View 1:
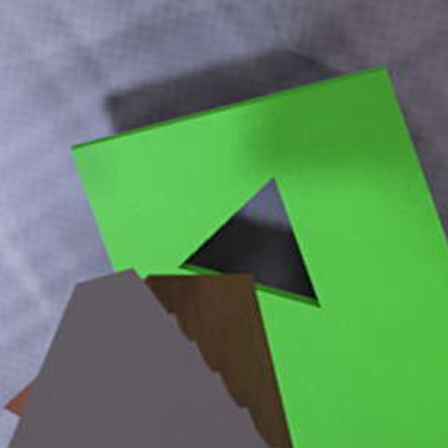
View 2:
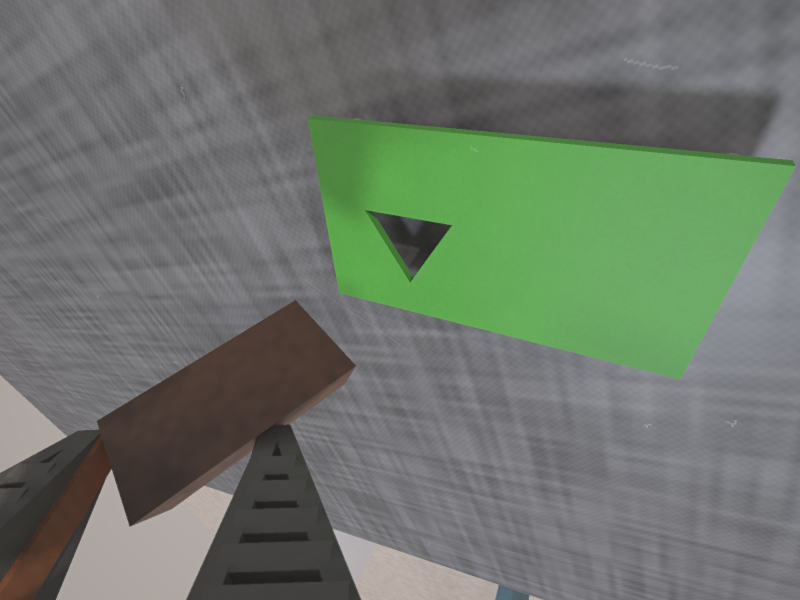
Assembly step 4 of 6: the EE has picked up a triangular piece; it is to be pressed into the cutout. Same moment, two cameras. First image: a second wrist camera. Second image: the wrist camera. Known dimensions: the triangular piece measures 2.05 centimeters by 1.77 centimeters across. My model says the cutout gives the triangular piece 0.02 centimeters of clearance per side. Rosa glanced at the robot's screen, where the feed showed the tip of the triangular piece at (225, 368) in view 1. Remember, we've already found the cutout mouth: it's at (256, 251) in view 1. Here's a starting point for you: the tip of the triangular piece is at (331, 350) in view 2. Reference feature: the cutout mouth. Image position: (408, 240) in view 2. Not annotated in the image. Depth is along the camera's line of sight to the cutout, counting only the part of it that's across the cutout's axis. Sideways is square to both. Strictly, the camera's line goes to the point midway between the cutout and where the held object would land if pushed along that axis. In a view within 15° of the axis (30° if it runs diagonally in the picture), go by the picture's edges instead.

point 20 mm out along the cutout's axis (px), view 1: (260, 317)
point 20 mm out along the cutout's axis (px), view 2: (368, 291)
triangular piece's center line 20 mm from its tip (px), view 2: (233, 416)
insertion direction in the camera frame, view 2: [0.41, -0.60, 0.69]
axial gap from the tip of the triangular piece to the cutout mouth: 33.3 mm
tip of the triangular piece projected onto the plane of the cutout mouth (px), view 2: (403, 254)
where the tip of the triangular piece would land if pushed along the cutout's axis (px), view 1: (226, 248)
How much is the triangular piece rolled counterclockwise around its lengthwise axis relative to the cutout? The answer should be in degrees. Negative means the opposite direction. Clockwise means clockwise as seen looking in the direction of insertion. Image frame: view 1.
-1.4
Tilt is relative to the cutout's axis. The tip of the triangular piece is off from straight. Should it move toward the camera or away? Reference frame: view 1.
toward
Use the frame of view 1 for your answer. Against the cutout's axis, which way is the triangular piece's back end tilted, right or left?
left
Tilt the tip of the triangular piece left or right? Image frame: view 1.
Left
